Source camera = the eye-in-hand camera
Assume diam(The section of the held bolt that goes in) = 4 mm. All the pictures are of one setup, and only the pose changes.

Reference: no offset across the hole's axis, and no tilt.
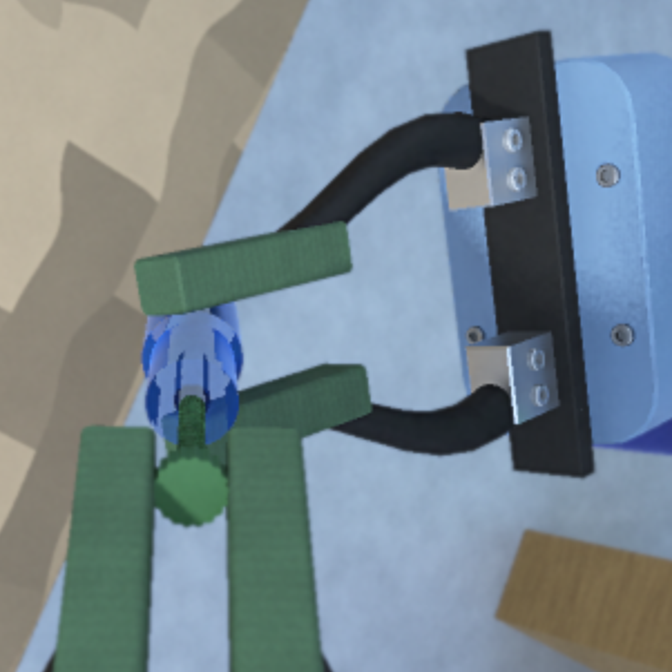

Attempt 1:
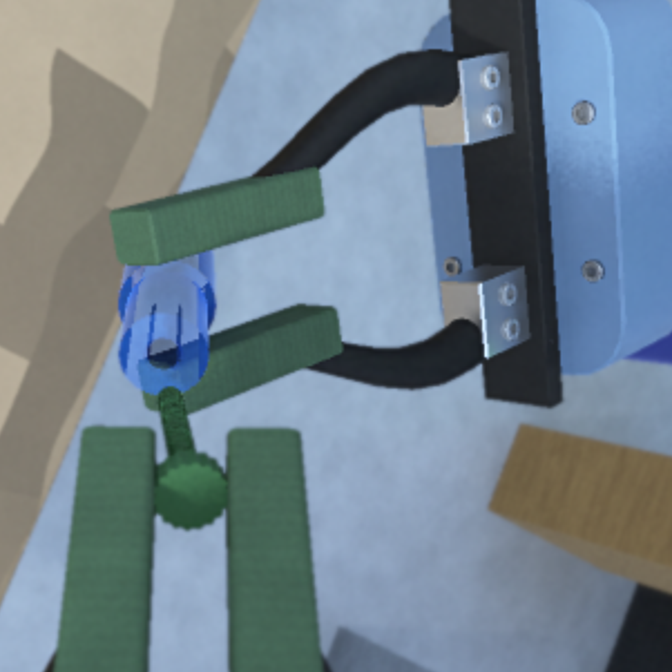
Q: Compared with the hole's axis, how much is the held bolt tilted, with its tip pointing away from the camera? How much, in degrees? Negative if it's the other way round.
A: 2
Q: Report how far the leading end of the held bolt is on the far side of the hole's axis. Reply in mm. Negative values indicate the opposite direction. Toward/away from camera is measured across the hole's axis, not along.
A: 1.9
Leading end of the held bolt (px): (169, 397)

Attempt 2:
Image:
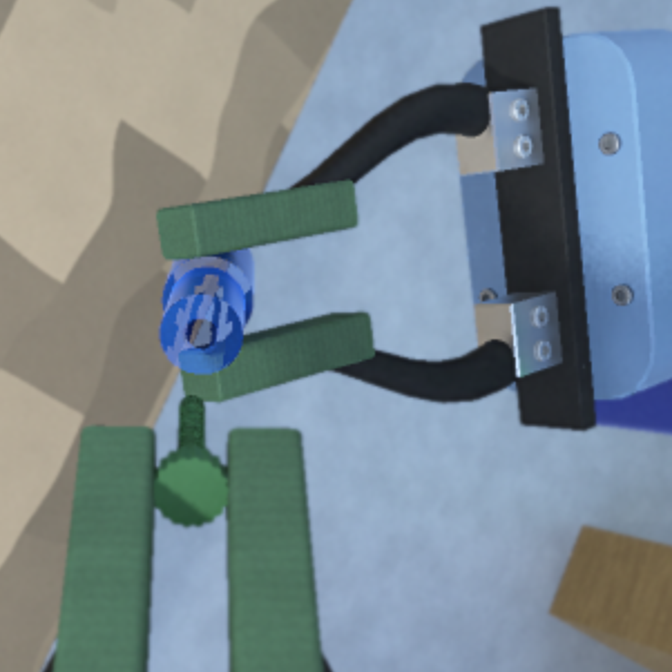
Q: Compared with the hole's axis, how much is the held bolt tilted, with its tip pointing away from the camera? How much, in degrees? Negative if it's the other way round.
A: 1
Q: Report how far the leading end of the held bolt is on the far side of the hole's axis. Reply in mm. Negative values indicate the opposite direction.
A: 3.8
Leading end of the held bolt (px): (191, 406)

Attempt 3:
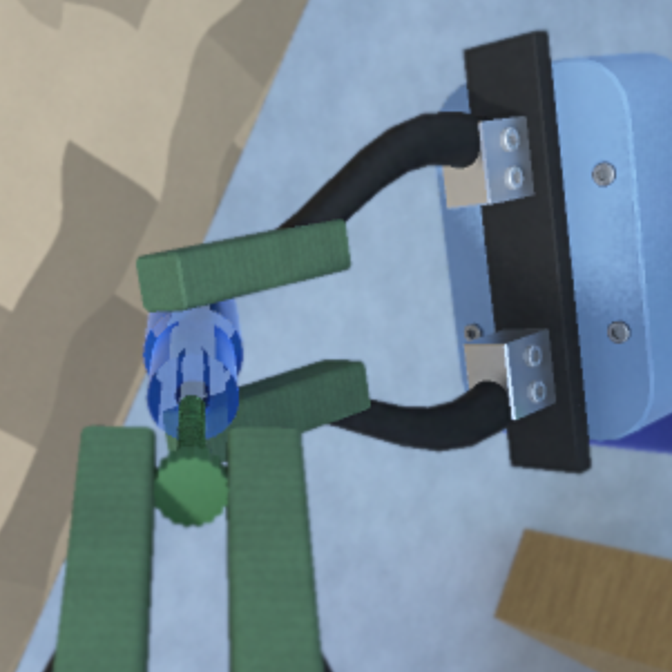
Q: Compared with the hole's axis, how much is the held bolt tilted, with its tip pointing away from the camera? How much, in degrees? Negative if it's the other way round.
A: 0
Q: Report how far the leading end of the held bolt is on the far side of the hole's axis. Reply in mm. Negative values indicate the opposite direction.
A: -0.1
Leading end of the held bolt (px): (191, 406)

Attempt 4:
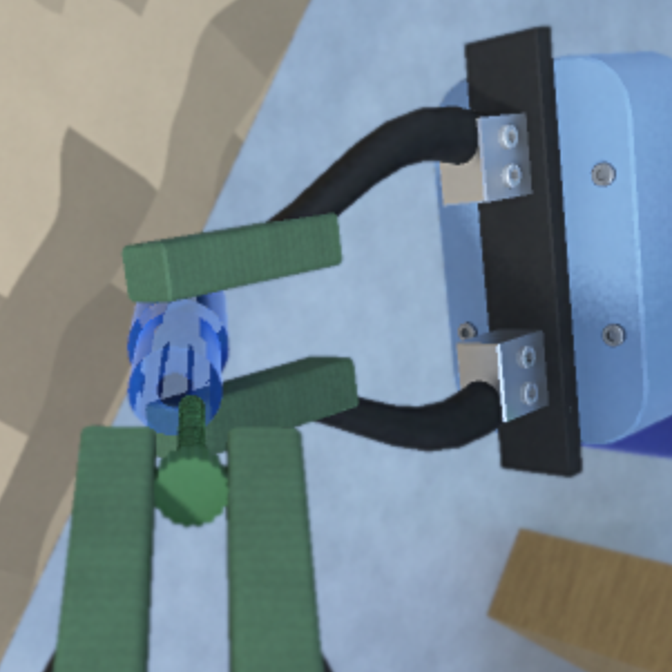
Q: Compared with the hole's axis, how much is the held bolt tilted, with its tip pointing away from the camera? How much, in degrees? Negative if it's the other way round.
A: 1
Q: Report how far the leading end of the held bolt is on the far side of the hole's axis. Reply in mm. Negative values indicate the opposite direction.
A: 1.7
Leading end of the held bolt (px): (191, 406)

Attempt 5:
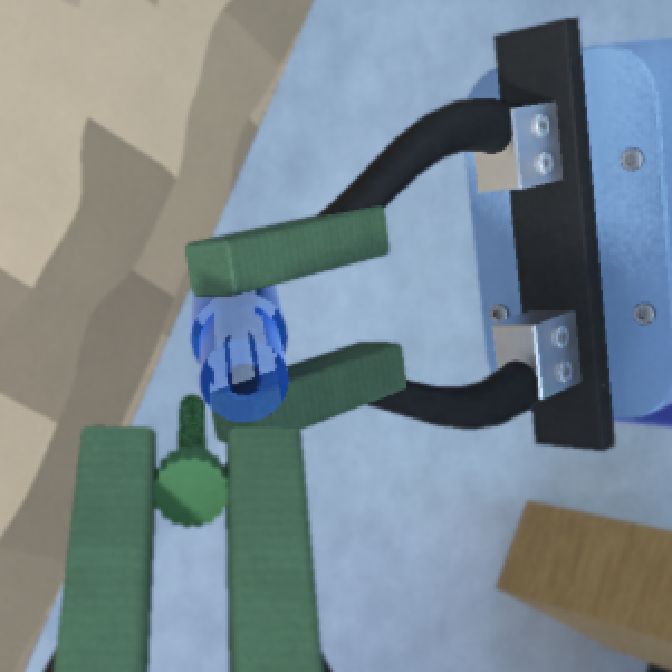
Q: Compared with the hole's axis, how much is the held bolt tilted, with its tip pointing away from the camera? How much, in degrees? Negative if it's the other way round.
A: 1
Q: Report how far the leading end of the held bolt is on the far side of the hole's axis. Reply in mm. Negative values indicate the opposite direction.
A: -0.7
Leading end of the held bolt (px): (192, 405)

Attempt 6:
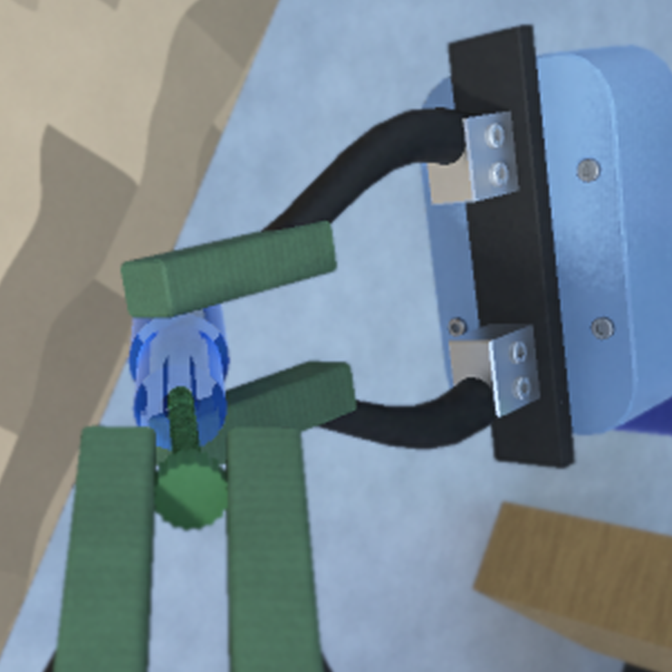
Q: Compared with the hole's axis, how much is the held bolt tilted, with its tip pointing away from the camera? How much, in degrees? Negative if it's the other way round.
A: -3
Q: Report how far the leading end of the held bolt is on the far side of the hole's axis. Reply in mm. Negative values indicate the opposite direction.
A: -2.5
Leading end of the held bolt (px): (180, 397)
